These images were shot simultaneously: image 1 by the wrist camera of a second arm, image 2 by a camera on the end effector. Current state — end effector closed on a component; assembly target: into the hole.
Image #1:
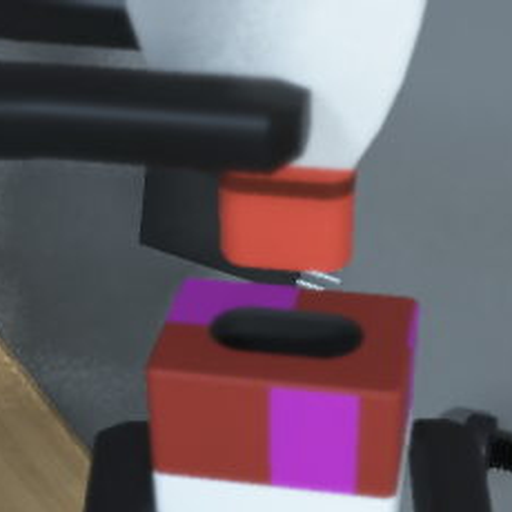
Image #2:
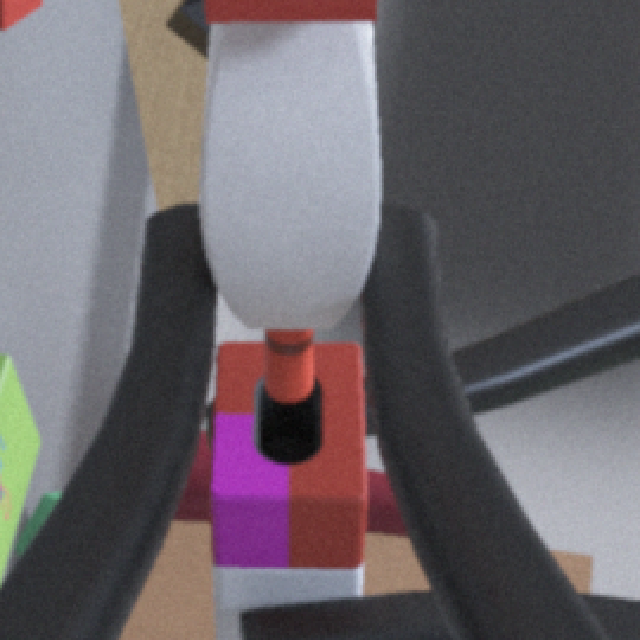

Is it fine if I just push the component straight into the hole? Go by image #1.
Yes. It's lined up and straight, so guide it straight in.
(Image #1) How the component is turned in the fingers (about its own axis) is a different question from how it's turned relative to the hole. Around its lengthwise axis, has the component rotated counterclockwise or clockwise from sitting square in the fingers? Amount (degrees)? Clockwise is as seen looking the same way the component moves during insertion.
0 degrees
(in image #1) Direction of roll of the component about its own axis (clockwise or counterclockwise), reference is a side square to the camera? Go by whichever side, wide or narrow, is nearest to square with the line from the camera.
clockwise
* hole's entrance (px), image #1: (286,331)
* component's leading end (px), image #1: (286,255)
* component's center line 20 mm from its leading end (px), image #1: (286,16)
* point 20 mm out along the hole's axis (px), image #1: (286,113)
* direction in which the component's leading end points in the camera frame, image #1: [0.01, 0.74, 0.67]
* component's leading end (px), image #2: (288,363)
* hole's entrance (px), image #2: (288,414)
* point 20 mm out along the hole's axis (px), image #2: (289,268)
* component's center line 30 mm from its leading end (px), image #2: (290,115)
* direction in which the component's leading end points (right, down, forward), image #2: [0.03, 0.74, 0.67]
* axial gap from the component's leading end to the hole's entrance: 0.8 cm
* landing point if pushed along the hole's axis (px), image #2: (288,414)
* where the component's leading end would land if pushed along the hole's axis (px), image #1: (286,331)
